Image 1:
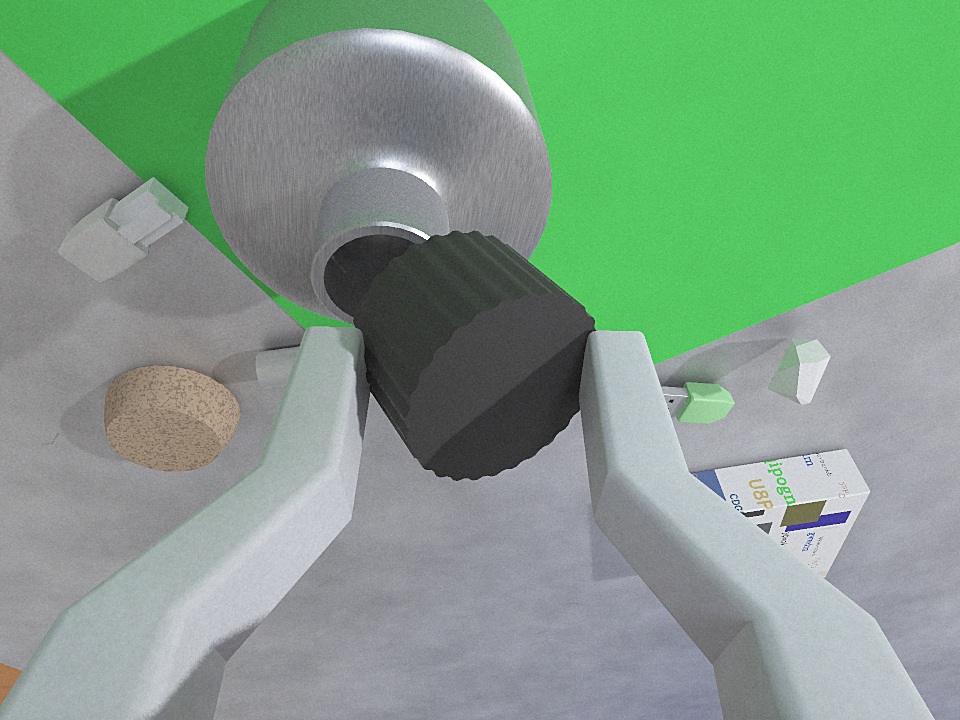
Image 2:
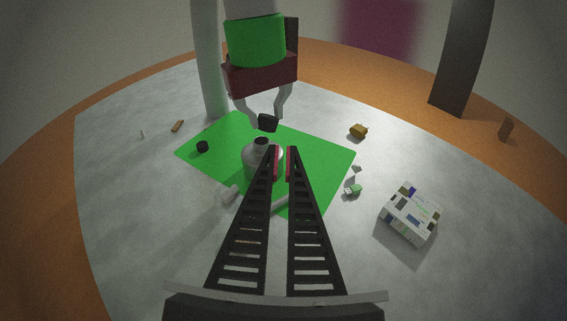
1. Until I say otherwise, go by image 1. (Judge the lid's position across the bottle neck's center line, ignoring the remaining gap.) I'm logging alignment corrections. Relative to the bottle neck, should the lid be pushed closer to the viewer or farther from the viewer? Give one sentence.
It should be pushed farther from the viewer.
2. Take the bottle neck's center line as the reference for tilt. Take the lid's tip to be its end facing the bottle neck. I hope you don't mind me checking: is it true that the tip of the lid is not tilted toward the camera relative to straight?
Yes
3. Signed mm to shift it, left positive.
11 mm
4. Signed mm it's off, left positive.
-11 mm
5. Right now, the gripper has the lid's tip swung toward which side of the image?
Left
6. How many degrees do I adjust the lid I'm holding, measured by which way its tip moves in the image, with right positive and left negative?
24°
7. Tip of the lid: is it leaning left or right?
Left.
